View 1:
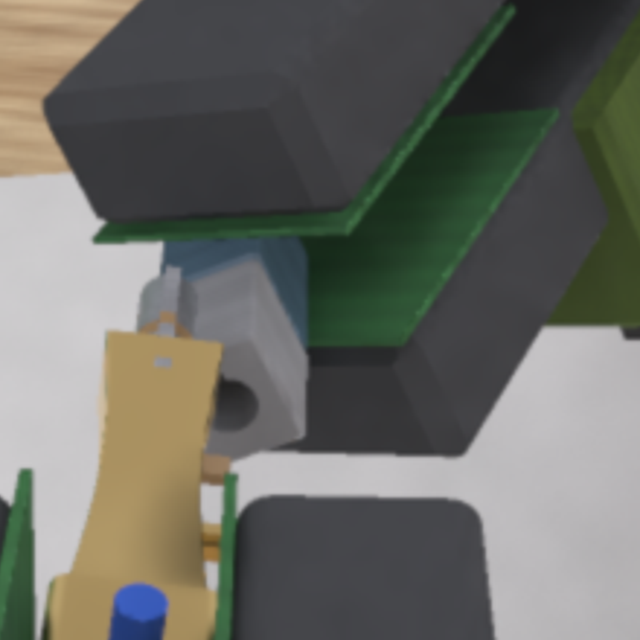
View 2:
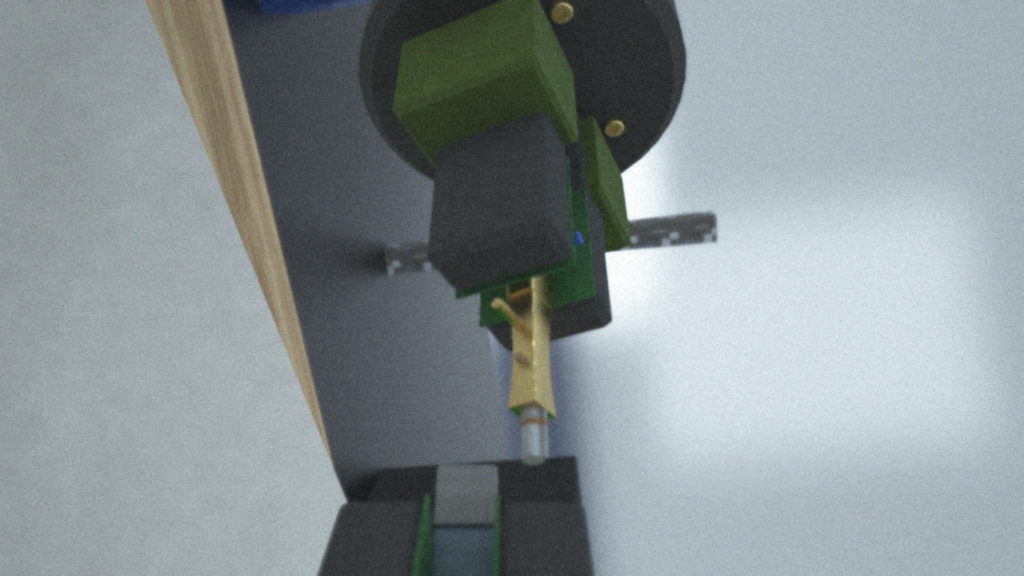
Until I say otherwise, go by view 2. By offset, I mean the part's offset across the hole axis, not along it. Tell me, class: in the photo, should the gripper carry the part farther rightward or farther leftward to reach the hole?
It should carry it farther leftward.

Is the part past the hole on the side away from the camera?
No

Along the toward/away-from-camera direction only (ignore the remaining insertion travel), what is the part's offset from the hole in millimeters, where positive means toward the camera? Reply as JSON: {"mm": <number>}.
{"mm": 0.8}

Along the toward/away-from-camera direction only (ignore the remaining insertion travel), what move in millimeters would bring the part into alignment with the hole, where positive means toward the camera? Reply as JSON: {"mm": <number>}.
{"mm": -0.8}
